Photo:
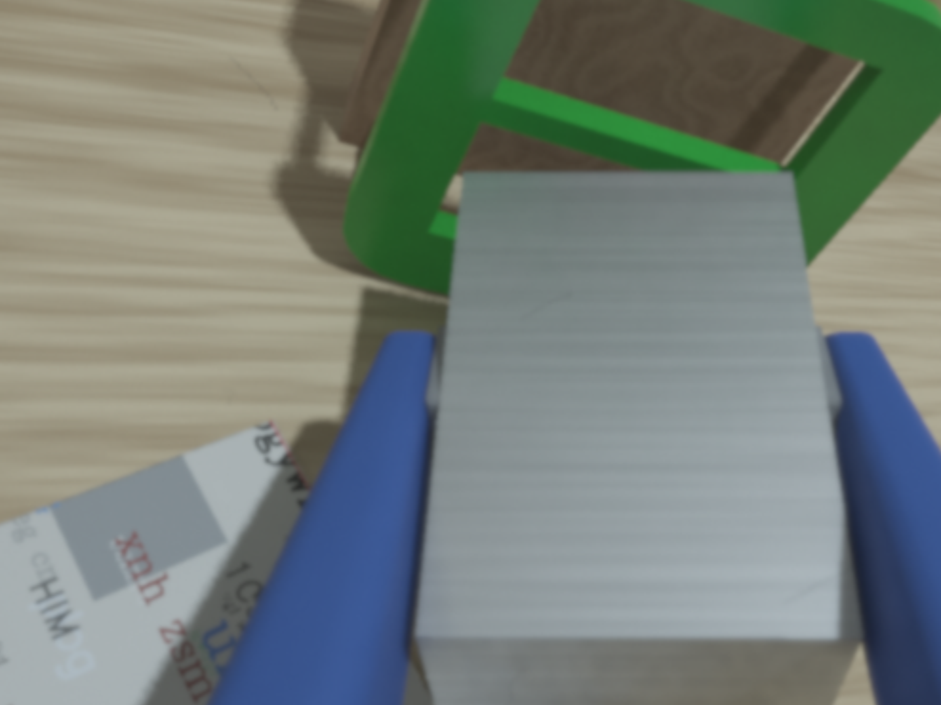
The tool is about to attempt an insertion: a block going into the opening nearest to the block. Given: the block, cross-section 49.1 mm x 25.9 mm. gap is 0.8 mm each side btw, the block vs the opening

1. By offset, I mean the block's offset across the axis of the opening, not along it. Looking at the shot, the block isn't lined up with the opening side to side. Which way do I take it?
Left

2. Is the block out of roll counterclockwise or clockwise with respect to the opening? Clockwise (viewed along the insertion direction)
counterclockwise

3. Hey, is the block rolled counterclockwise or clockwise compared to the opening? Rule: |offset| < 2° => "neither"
counterclockwise

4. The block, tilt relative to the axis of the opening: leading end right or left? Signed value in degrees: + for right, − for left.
0

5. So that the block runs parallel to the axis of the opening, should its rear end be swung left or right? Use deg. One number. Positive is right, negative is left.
0

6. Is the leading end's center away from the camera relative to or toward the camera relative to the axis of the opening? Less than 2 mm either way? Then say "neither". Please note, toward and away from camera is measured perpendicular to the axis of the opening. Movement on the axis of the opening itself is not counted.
toward

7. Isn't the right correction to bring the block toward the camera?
No
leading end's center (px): (625, 229)
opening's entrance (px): (598, 220)
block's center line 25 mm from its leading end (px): (628, 359)
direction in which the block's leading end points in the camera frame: [0.00, -0.76, 0.65]
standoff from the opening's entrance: 8.6 mm
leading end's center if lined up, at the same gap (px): (598, 260)
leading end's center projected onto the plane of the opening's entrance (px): (624, 189)
